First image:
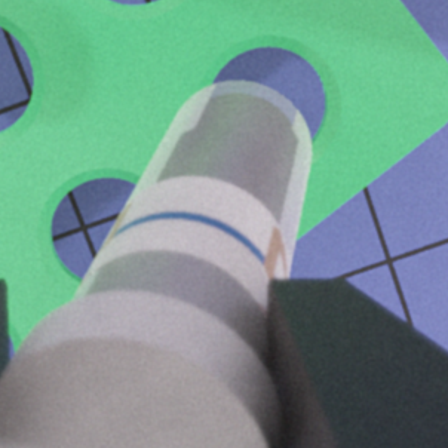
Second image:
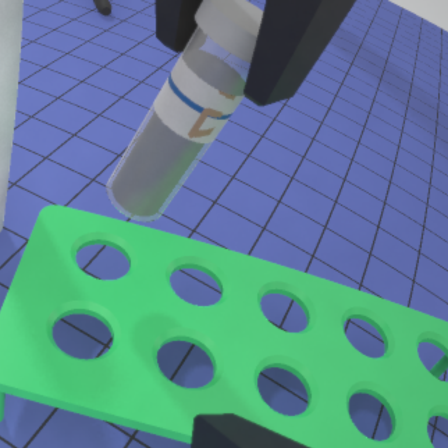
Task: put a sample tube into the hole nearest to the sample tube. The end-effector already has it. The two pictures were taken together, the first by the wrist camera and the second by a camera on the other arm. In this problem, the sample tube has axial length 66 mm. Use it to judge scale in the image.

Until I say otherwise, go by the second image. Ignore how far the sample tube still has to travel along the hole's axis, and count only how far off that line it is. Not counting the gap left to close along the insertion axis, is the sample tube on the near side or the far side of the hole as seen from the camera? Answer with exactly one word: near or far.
near

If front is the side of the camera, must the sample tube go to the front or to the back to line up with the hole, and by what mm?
To the back, 4.6 mm.

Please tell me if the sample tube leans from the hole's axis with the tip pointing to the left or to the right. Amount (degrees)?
left, 15°

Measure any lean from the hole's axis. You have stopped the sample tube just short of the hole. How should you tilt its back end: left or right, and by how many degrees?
Left, 15°

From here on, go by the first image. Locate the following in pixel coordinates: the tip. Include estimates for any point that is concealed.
x=240, y=146

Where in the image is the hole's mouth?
x=268, y=108

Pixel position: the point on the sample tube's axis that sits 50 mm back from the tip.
x=165, y=350

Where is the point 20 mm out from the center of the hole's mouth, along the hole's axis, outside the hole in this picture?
x=283, y=133

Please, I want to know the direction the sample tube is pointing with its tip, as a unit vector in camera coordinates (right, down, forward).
[0.21, -0.37, 0.91]

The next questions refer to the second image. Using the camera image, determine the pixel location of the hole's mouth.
x=104, y=255

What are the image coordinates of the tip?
x=133, y=200

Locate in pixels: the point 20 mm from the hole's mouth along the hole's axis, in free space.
x=114, y=210

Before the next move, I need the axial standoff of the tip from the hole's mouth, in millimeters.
29.8 mm

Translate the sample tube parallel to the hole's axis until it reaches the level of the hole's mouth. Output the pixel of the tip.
x=116, y=268

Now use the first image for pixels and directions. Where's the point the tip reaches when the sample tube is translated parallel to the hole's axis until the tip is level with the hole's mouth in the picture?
x=225, y=106
